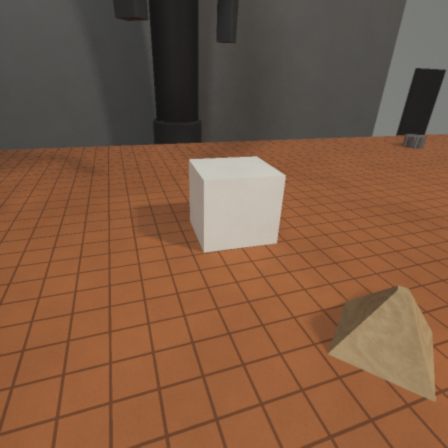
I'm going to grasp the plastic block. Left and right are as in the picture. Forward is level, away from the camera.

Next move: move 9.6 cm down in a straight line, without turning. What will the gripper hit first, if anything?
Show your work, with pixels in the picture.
Path of the gripper's tip: (190, 33) to (192, 196)
Height above the table: 11.8 cm to 2.1 cm
Nothing is in the way.
Answer: Nothing
